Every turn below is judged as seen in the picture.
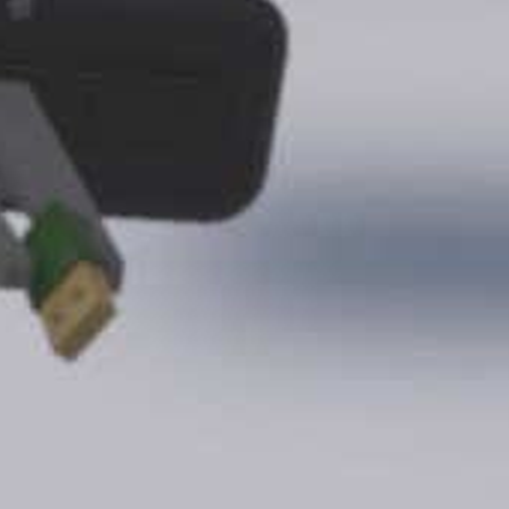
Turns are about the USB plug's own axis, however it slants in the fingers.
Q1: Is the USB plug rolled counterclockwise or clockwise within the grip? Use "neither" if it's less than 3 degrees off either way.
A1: clockwise

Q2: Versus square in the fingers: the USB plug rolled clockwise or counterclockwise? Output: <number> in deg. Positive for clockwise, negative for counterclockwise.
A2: +28.2
